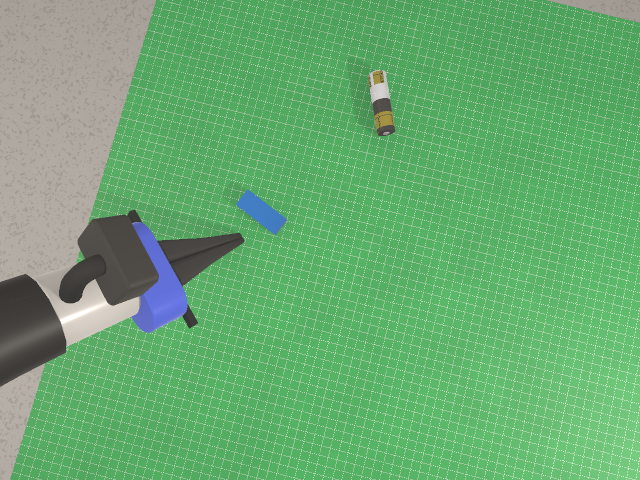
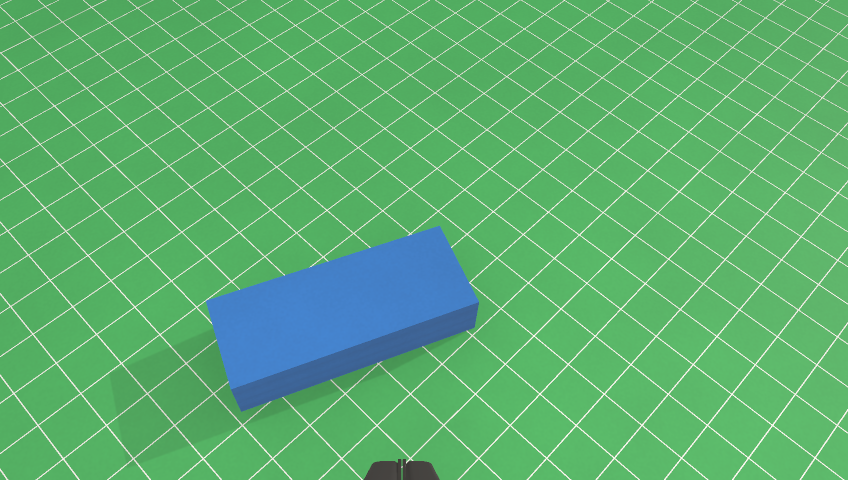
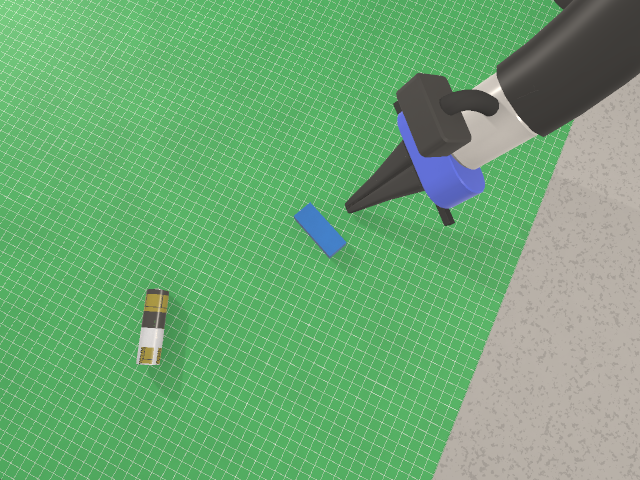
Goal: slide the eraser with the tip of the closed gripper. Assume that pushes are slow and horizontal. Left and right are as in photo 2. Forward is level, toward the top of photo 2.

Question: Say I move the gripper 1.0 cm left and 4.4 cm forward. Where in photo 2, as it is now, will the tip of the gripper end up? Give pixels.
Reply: (360, 281)

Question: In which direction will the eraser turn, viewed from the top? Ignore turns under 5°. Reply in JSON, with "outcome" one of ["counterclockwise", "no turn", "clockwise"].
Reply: {"outcome": "counterclockwise"}

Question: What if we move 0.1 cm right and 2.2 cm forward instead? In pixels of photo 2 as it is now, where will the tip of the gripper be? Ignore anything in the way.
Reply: (408, 368)

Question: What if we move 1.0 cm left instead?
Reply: (349, 468)
